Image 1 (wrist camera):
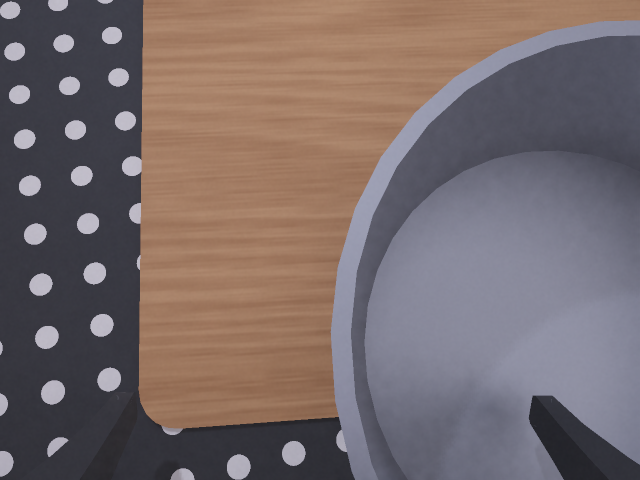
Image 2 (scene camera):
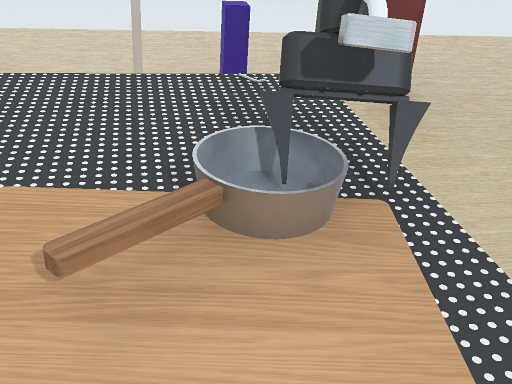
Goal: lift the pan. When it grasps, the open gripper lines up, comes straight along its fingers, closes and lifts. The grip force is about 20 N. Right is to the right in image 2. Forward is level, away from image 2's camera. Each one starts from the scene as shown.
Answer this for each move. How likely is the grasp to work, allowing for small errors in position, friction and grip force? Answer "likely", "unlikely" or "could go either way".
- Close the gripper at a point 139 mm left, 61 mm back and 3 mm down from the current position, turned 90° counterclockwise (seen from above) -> unlikely
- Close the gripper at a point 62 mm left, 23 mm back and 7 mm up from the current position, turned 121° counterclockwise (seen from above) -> unlikely
